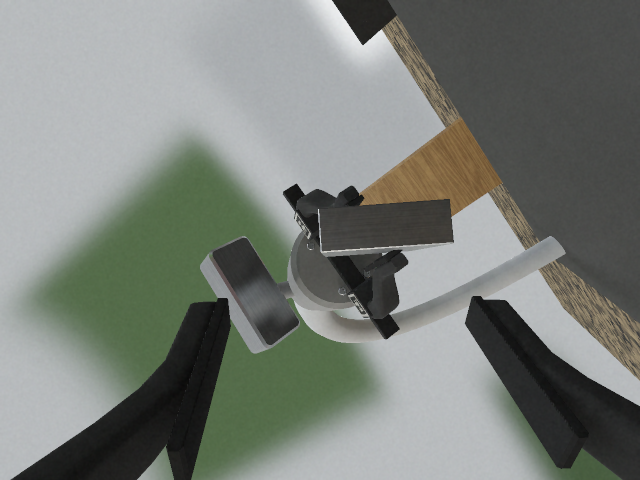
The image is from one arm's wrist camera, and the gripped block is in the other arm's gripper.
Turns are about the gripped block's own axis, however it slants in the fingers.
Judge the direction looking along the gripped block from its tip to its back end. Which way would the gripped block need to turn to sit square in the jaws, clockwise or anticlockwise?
anticlockwise

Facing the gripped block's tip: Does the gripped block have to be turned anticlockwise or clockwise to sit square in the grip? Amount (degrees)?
31 deg anticlockwise

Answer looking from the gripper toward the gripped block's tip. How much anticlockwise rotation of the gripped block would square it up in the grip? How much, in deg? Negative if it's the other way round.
-31
